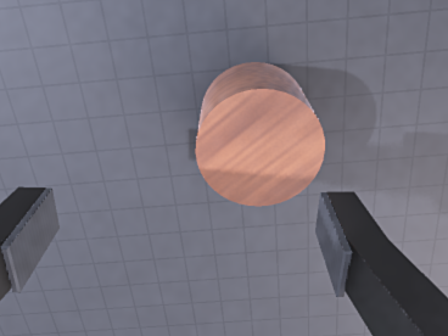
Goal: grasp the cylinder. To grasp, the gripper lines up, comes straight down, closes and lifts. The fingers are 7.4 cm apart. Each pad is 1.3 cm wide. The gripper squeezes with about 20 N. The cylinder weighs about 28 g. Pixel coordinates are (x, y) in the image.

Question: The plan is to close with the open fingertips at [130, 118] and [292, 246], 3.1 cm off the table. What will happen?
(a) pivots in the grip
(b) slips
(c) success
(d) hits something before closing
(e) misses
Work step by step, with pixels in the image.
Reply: Way in: clear.
The fingers overlap it by 0.3 cm from their tips.
They meet a corner or a slope.
That's too steep for friction to hold.
Answer: b
